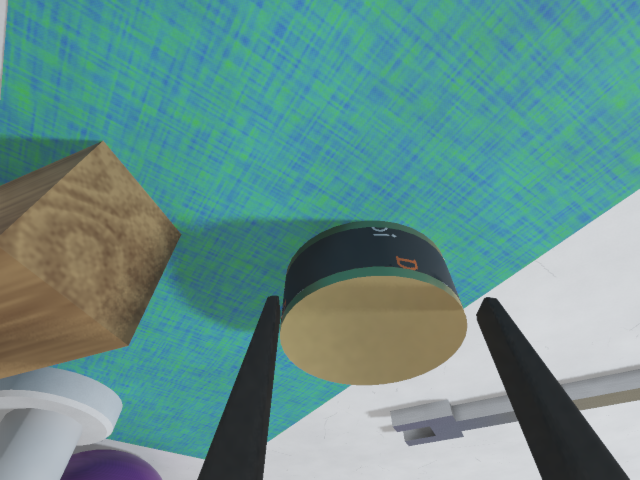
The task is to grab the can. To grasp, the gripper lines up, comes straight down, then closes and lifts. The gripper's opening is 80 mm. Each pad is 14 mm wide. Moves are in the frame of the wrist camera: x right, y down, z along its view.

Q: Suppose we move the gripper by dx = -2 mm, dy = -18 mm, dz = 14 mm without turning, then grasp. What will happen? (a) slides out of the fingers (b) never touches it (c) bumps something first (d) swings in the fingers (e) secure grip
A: a

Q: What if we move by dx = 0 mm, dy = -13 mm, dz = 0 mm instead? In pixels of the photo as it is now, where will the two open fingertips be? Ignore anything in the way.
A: (279, 272) and (479, 273)
